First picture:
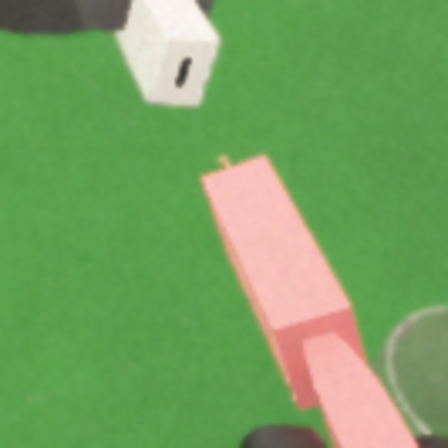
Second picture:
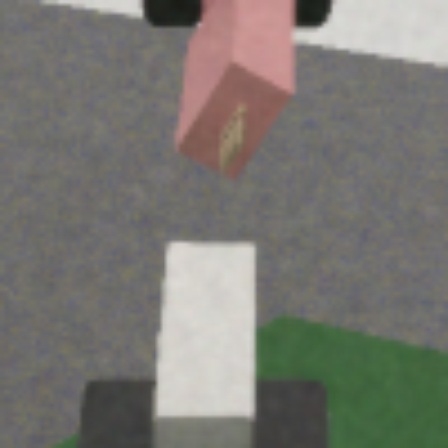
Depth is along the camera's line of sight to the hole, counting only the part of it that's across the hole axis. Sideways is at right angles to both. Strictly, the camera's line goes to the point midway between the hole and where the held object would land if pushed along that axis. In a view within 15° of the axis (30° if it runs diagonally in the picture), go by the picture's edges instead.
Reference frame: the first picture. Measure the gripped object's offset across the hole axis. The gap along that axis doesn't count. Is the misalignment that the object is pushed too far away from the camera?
No
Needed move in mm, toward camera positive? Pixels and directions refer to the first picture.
-1 mm
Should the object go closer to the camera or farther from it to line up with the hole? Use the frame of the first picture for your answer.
Farther
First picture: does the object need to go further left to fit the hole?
no
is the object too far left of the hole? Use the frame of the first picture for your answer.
yes
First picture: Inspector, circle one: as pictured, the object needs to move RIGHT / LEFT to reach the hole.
Right
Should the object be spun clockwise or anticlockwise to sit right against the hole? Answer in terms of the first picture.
clockwise
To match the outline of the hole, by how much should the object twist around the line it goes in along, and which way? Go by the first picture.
Clockwise, 30°.
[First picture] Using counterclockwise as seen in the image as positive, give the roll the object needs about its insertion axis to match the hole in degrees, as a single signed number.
-30
